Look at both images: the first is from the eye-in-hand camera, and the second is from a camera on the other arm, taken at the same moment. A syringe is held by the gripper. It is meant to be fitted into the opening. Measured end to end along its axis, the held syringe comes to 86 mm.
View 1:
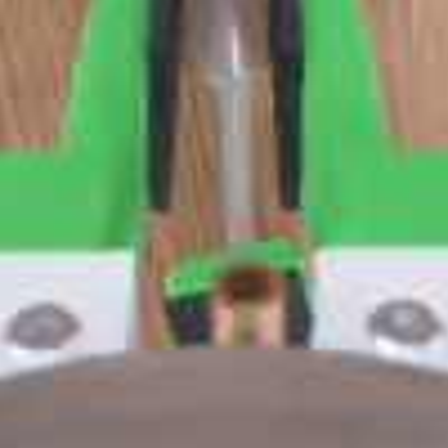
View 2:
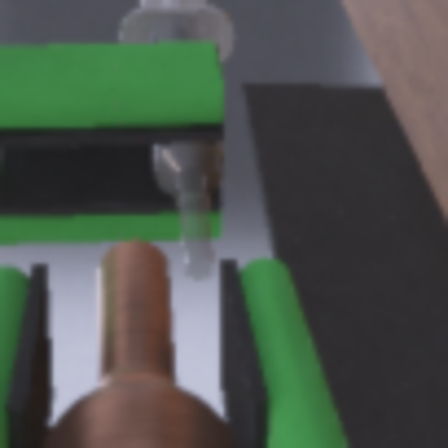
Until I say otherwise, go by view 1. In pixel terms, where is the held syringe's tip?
x=240, y=237
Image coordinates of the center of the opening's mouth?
x=246, y=285
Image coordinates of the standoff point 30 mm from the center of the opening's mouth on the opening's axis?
x=238, y=48
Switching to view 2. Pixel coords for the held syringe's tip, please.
x=200, y=269
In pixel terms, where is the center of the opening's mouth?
x=134, y=268
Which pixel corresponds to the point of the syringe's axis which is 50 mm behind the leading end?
x=181, y=89
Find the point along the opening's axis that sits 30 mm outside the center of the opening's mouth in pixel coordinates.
x=131, y=145
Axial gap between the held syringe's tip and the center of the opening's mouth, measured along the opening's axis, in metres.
0.000 m
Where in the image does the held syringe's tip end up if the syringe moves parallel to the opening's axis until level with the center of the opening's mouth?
x=200, y=270
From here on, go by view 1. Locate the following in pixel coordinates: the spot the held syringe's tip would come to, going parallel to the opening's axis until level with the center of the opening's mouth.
x=240, y=239
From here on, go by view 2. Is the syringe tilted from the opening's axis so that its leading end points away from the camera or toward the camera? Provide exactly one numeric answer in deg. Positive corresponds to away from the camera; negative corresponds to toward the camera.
-1
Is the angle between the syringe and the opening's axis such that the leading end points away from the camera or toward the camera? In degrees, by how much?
toward, 1 deg
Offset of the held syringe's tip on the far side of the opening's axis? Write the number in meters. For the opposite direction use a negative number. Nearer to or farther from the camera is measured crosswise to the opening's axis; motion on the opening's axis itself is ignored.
0.001
